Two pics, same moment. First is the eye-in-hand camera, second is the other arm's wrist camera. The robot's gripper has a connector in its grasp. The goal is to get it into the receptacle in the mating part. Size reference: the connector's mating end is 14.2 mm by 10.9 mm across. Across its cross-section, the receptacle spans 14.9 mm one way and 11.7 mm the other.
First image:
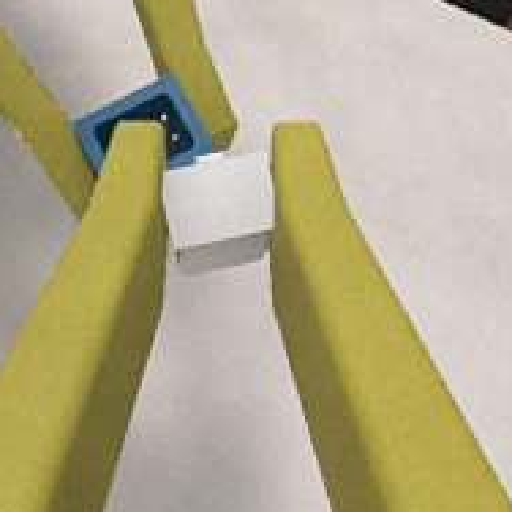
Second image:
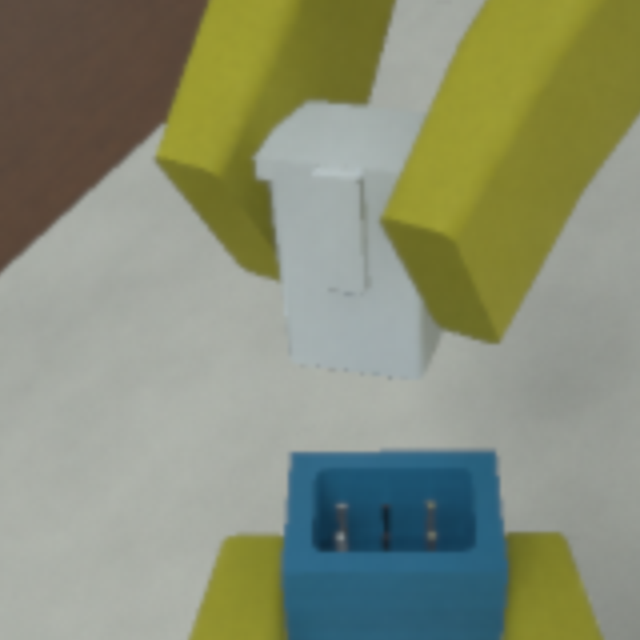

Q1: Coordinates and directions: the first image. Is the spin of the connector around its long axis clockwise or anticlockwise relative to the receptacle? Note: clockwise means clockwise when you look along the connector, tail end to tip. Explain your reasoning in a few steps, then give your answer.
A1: Across its tip, its midline runs from (174, 246) to (258, 228)
Matched to the receptacle, that would run from (178, 256) to (254, 217)
So it's rolled about 16° clockwise
Answer: clockwise
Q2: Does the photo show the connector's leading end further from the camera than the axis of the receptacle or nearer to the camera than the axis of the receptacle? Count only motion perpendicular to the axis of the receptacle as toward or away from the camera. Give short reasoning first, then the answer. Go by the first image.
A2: The first image: tip at (216, 236), receptacle at (143, 136)
The second image: tip at (369, 343), receptacle at (394, 508)
Let g be the gap along the axis, d the offset away from the first image's camera, and s the offset to the right in the first image
s ≈ 9.6 mm
In the first image it looks -18.7 mm out along the axis: 0.34 g + 0.94 d - 0.09 s = -18.7
In the second image it looks 17.0 mm out along the axis: 0.75 g - 0.63 d + 0.22 s = 17.0
Solving: g = 3.0 mm, d = -20.1 mm
Answer: nearer
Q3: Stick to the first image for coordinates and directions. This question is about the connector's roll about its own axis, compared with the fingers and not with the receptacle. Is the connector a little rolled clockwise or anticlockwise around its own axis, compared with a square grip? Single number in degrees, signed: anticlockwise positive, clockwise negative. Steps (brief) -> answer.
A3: Across its tip, its midline runs from (174, 246) to (258, 228)
Square in the fingers, that would run from (173, 236) to (259, 237)
So it's rolled about 13° anticlockwise
Answer: 13
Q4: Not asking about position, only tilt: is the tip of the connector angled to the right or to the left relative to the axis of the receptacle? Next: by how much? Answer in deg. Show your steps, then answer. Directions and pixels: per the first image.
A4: Tip at (216, 236)
20 mm back along its center line: (219, 203)
If it were straight, that would be at (216, 205)
The difference has a component of 3.3 px to the right
At about 6.98 px/mm, that's 3.3 / 6.98 = 0.5 mm
Its tail end leans asin(0.5 / 20) = 1° that way, so its tip points to the left
Answer: 1 degree left
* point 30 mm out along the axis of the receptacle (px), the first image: (126, 66)
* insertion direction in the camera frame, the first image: [0.01, 0.29, 0.96]
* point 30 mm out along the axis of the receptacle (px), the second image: (391, 212)
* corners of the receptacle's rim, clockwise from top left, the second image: (315, 468), (471, 467), (477, 551), (311, 552)
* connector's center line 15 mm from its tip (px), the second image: (361, 209)
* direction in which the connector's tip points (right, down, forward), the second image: [0.03, 0.68, 0.73]
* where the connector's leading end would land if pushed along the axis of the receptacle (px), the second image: (369, 366)
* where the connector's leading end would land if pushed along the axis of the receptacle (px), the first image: (216, 240)
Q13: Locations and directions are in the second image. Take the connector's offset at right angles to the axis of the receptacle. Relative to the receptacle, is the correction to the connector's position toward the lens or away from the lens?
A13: Toward the lens
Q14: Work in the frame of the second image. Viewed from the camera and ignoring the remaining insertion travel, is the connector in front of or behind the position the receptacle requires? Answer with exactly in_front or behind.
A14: behind
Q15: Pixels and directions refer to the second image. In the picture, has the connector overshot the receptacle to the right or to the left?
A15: It has overshot to the left.
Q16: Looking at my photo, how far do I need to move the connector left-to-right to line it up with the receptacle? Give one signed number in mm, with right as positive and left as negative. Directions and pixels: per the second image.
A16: +2.1 mm
